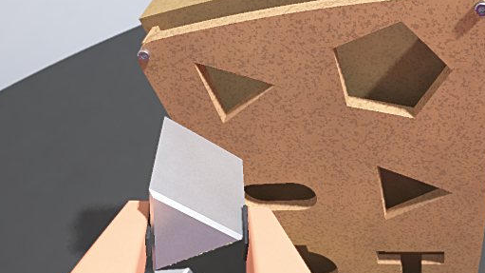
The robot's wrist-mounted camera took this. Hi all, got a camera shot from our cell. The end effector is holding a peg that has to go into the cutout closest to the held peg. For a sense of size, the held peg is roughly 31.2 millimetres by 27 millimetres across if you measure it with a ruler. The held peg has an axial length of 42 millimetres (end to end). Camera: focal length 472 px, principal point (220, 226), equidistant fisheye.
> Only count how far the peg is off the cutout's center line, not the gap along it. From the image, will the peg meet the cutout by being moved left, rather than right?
No

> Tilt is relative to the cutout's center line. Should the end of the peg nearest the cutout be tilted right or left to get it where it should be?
right

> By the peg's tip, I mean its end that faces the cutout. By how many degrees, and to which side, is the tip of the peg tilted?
9° to the left

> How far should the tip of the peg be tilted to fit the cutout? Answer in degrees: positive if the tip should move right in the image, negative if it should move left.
+9°

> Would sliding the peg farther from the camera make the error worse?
No

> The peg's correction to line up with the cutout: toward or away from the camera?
Away

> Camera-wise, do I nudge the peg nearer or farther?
farther

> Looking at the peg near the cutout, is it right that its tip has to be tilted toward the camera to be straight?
Yes

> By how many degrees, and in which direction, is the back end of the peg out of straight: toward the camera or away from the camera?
19°, toward the camera

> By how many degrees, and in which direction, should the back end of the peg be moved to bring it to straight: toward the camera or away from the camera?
19°, away from the camera

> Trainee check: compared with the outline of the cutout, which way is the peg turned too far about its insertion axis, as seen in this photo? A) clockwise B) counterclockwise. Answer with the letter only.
A

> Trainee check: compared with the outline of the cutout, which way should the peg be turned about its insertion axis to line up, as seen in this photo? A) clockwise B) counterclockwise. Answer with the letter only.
B

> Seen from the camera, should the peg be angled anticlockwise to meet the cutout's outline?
Yes
